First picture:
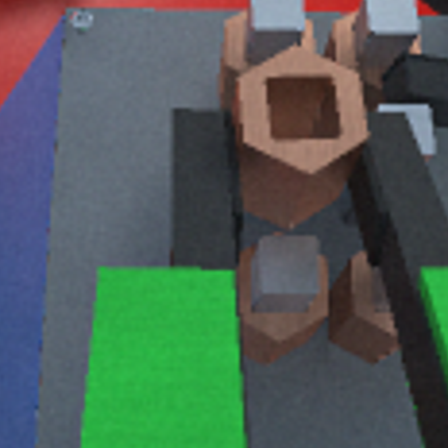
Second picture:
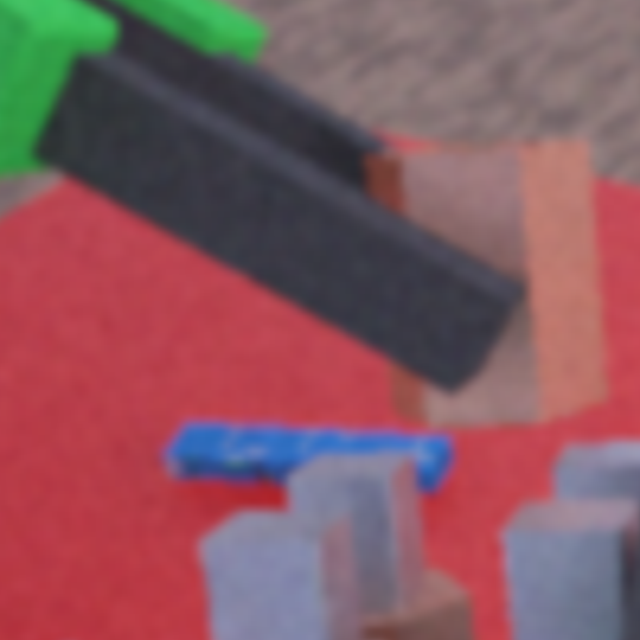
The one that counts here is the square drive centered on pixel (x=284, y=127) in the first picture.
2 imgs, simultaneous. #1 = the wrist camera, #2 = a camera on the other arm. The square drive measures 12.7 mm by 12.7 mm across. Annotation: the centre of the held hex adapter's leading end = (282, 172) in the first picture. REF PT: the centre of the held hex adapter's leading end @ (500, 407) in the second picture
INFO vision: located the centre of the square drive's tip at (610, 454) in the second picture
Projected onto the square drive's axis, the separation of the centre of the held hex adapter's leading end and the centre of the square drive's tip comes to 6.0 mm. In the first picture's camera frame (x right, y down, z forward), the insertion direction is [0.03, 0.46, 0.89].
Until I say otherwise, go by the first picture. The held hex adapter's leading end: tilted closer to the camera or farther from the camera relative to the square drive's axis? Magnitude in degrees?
0°
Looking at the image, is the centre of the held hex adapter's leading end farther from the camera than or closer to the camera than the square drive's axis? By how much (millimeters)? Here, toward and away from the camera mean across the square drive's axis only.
13.4 mm closer
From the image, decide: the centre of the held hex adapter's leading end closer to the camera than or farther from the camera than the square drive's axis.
Closer
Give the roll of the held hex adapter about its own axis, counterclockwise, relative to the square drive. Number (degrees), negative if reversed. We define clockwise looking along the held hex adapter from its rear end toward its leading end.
+3
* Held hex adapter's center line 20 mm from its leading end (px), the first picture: (294, 133)
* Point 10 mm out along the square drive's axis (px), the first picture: (290, 107)
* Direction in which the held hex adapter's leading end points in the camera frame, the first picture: [0.03, 0.46, 0.89]
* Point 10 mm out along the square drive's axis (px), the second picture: (604, 373)
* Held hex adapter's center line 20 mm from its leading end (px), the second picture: (485, 244)
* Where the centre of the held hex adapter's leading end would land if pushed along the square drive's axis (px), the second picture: (504, 455)
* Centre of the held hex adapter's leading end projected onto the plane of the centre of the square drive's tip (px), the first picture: (278, 182)
